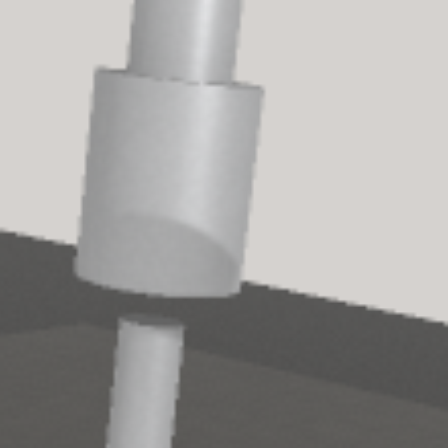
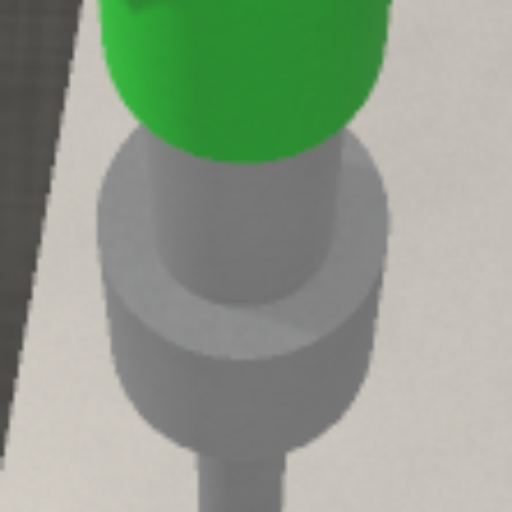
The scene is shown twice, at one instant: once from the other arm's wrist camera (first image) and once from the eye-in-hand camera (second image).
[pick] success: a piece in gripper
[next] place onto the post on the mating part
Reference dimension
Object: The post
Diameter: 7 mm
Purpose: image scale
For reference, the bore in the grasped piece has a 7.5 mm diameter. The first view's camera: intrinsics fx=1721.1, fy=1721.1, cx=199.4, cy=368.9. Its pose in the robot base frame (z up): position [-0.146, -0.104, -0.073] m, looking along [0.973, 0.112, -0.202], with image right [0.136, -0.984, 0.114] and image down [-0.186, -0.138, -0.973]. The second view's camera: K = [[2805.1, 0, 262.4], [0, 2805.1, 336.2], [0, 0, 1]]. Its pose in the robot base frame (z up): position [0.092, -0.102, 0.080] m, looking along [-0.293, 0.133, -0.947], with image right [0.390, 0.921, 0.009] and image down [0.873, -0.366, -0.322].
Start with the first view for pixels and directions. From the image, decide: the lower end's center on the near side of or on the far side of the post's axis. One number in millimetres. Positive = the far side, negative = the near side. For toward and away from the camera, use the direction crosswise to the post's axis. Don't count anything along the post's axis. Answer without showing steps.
0.1
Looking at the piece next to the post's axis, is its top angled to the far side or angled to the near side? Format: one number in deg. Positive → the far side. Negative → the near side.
0
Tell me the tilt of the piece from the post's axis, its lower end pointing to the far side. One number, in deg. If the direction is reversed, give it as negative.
0
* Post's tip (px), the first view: (152, 320)
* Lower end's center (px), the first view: (157, 282)
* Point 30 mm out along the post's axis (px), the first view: (183, 39)
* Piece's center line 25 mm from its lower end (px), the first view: (183, 47)
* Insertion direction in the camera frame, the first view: [-0.11, 0.97, 0.20]
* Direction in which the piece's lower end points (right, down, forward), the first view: [-0.11, 0.97, 0.20]
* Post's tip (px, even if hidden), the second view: (241, 354)
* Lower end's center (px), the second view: (241, 336)
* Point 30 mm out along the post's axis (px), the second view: (242, 195)
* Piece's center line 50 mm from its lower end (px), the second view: (244, 21)
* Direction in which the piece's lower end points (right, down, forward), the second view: [-0.01, 0.32, 0.95]
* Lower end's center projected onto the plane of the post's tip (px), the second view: (241, 355)
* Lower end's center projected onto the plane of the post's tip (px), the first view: (153, 320)
